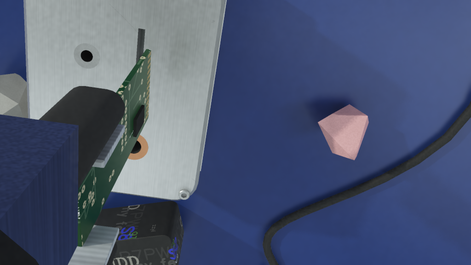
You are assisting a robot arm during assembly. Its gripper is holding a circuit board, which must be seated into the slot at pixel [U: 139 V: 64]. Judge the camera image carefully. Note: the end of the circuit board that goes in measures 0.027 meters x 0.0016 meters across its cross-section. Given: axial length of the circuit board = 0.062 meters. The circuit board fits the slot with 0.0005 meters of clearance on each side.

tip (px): (147, 84)
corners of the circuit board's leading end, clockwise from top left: (146, 48), (151, 49), (148, 117), (144, 116)
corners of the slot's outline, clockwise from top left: (138, 28), (145, 29), (139, 98), (133, 97)
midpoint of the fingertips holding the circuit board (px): (95, 178)
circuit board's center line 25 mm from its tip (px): (125, 122)
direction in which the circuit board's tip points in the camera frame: [0.09, -0.55, 0.83]
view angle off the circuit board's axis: 32 degrees
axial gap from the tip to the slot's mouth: 21 mm
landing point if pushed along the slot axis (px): (157, 68)
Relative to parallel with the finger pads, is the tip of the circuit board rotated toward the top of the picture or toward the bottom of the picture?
up
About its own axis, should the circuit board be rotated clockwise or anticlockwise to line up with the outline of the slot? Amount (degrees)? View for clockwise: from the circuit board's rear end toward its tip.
0 degrees
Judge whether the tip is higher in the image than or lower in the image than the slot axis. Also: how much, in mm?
2 mm lower
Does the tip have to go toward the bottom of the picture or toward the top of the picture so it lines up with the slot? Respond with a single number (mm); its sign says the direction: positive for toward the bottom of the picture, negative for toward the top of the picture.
-2
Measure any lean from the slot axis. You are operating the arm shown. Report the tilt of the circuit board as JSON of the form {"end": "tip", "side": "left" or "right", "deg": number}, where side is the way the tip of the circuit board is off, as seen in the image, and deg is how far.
{"end": "tip", "side": "right", "deg": 6}
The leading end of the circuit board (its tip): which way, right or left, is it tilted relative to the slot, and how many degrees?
Right, 6°
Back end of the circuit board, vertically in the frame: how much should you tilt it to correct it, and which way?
9°, up
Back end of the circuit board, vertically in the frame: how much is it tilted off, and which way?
9°, down
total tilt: 11 degrees
